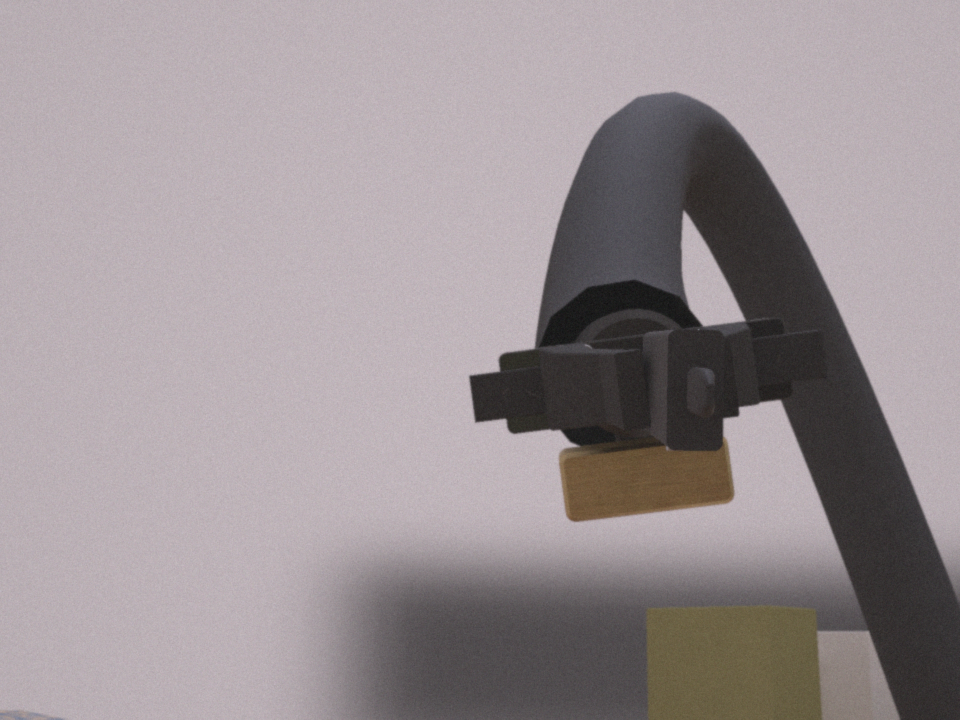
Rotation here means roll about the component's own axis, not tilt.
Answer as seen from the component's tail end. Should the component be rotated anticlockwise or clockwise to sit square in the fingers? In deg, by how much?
8° clockwise
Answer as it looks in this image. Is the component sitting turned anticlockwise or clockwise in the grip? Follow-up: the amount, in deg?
8° clockwise
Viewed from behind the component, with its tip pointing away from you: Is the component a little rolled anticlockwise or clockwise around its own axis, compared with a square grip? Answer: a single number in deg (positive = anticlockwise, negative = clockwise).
8
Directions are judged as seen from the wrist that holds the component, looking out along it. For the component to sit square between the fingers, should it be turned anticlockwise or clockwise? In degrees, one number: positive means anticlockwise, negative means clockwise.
-8
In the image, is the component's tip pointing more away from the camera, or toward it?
toward
